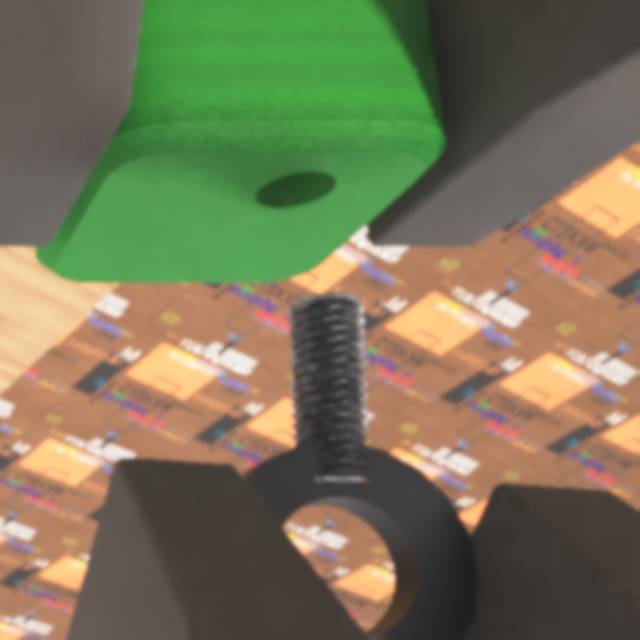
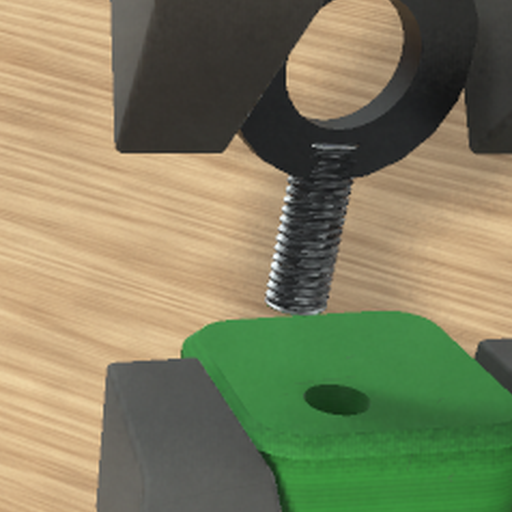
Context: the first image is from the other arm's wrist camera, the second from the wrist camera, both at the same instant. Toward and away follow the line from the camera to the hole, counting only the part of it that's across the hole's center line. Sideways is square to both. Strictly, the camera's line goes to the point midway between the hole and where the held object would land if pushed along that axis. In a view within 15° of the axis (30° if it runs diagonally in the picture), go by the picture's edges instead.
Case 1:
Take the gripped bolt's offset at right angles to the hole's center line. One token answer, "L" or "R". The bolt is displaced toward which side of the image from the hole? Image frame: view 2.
L
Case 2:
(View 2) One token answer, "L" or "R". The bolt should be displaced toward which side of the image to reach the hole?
R
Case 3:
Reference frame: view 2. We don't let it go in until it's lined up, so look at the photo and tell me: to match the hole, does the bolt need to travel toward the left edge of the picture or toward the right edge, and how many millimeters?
Toward the right edge, 5.4 mm
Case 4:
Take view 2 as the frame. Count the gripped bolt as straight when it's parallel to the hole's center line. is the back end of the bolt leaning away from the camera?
yes
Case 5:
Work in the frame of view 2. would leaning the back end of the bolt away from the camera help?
no
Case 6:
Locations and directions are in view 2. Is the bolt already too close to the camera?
No
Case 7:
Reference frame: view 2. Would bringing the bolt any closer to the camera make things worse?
No
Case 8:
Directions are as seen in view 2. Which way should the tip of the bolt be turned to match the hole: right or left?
Right
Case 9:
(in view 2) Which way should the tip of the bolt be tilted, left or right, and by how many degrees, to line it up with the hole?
Right, 2 degrees
